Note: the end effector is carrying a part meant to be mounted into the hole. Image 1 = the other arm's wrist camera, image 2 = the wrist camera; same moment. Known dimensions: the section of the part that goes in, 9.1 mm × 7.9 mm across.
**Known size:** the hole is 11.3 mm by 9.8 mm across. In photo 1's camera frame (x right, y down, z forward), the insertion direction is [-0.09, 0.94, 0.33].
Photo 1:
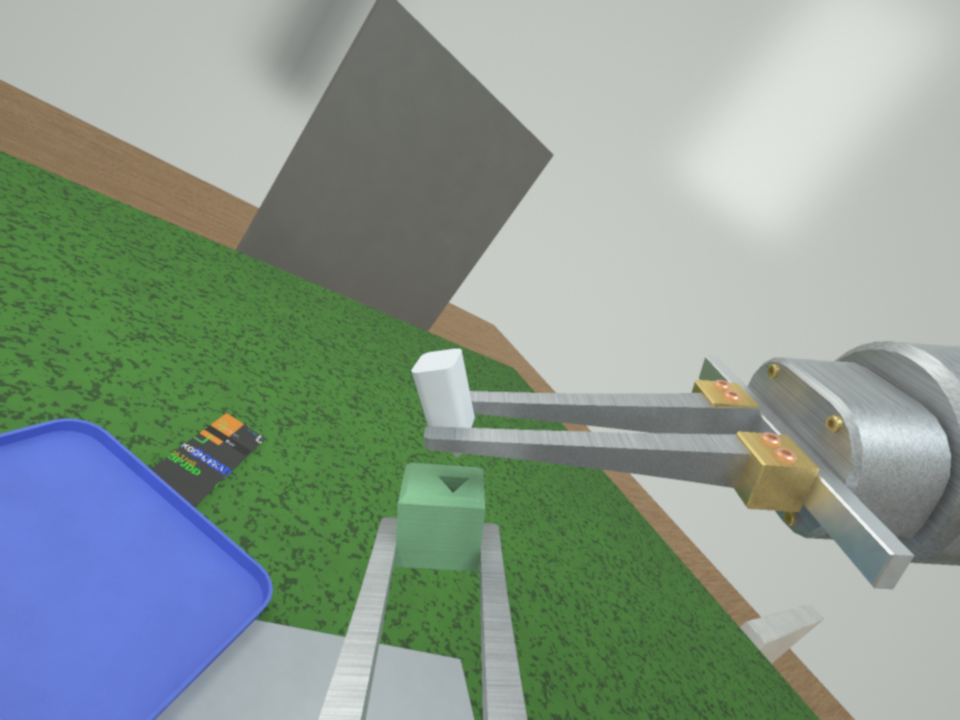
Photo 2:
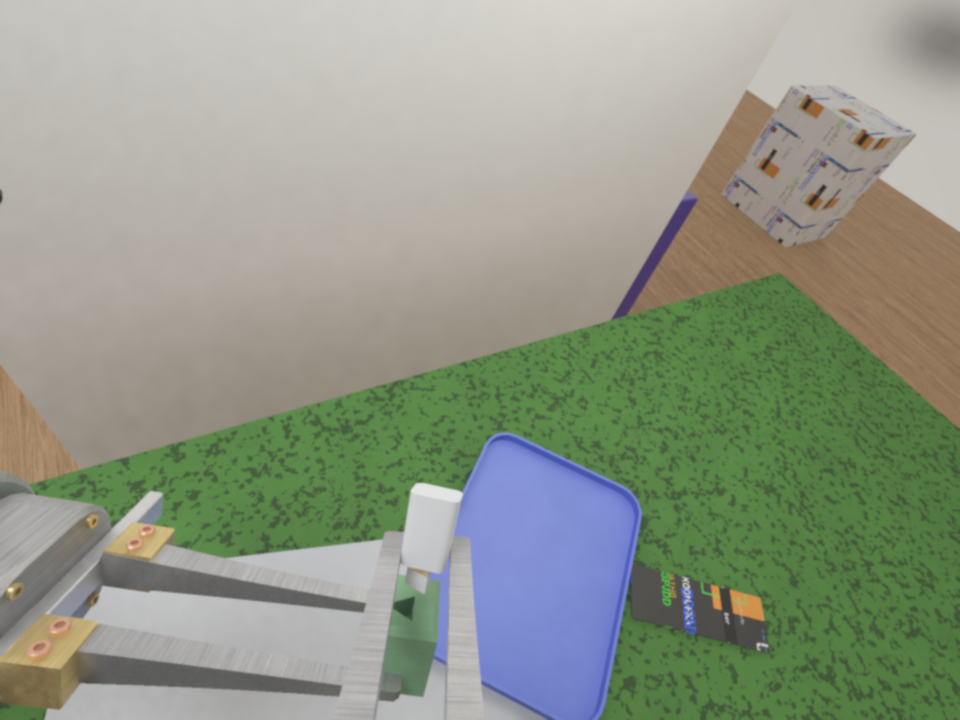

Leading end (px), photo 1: (459, 449)
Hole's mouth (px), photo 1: (453, 482)
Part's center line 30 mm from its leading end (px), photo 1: (439, 368)
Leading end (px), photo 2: (419, 586)
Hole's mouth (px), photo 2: (404, 606)
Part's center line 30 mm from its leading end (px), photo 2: (435, 500)
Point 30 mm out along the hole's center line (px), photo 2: (420, 536)
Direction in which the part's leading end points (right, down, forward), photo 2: [-0.19, 0.98, 0.03]
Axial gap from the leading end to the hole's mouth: 11 mm
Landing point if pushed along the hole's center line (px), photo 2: (413, 610)
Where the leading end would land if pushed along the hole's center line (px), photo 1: (456, 476)

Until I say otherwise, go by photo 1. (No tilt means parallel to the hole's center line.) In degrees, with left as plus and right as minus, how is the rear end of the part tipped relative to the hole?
+17°

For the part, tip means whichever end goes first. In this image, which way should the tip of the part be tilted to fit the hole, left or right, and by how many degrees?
Left, 17 degrees

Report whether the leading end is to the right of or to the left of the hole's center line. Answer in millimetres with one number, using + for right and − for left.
1

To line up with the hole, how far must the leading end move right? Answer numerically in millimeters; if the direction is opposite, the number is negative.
-1

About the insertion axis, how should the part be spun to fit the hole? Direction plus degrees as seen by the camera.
CCW 10°

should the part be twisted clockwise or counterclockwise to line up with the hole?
counterclockwise

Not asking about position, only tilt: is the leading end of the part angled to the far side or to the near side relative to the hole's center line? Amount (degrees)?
Far side, 1°

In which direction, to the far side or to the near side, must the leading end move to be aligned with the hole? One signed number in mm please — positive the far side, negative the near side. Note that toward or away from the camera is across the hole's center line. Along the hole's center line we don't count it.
-3

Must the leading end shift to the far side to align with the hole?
No

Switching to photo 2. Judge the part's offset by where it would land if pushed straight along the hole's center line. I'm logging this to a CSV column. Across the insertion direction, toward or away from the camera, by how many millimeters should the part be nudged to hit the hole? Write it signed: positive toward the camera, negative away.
-1

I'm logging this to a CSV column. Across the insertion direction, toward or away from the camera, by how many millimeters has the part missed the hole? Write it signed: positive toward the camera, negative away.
1

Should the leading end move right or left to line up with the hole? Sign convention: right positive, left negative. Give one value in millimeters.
-3

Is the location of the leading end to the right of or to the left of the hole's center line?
Right

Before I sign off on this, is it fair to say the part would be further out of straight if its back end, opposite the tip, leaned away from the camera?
Yes

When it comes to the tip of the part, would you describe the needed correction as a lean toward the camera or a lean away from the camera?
Away
